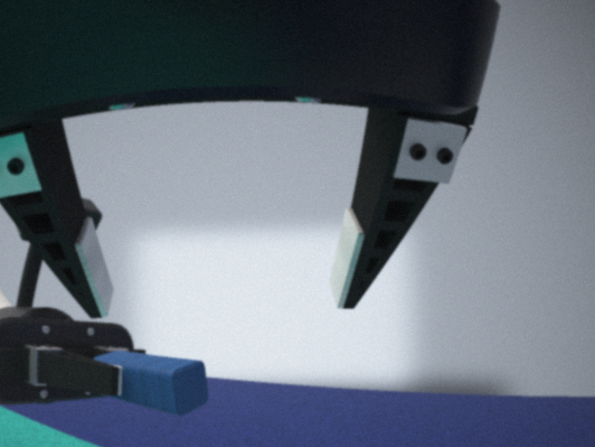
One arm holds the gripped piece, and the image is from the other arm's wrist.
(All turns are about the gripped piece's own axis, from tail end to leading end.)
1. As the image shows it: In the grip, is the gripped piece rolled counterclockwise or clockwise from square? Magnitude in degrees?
counterclockwise, 13°
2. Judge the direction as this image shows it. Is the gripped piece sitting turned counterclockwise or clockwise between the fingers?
counterclockwise
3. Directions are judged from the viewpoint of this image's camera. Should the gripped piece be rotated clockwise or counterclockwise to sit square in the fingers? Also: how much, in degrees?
clockwise, 13°
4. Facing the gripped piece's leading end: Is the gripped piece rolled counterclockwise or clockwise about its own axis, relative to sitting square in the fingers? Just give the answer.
counterclockwise
